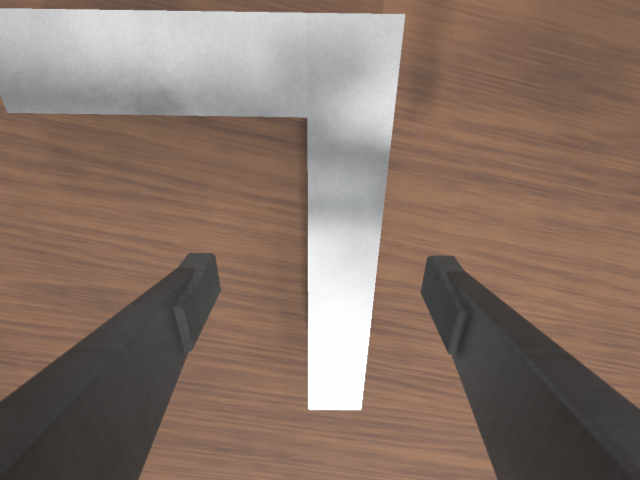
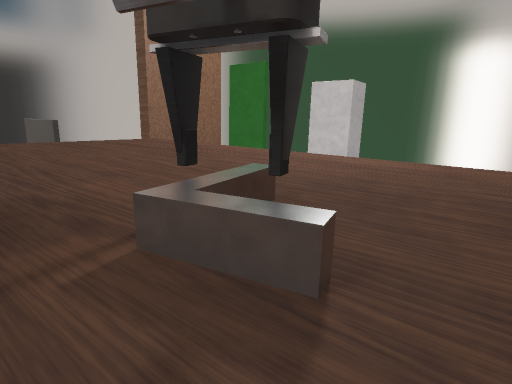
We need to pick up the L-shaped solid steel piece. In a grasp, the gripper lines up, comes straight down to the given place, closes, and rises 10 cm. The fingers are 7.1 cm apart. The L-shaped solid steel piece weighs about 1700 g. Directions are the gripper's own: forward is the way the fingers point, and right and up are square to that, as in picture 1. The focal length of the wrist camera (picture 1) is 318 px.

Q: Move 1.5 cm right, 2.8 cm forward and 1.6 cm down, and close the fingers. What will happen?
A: It swings in the fingers, since they grip too far from its center of mass.

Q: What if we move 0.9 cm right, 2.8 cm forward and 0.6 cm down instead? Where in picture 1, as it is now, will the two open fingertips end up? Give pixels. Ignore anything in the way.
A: [260, 250] and [423, 252]

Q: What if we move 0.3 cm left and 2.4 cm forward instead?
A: [228, 241] and [399, 243]
